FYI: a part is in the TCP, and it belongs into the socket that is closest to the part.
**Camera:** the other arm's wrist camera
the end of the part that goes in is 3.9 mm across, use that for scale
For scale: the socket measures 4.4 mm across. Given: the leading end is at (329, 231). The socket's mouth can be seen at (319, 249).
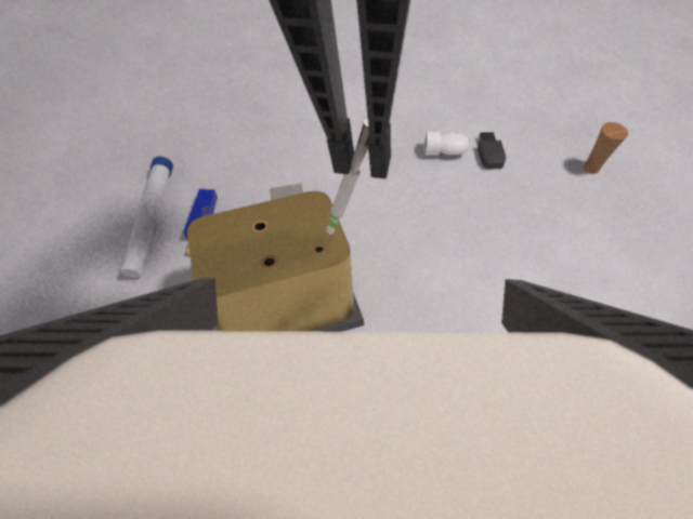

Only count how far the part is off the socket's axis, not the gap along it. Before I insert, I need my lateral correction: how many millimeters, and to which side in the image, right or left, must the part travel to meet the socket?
6.6 mm, left
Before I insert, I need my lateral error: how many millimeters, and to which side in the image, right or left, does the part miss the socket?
6.6 mm, right
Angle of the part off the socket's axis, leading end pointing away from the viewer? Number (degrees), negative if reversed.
-3
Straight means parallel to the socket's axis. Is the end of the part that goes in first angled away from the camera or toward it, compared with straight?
toward
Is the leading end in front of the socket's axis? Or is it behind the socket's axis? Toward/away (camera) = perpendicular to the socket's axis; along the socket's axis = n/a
in front
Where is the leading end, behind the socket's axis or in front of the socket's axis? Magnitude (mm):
in front, 1.7 mm
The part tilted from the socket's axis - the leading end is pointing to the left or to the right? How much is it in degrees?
left, 21°
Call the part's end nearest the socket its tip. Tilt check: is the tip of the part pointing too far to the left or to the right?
left
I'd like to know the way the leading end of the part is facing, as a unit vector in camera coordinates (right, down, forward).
[-0.31, 0.66, 0.68]
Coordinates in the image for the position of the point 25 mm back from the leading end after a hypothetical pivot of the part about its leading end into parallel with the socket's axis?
(325, 195)
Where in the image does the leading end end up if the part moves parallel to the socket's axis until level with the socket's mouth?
(331, 249)
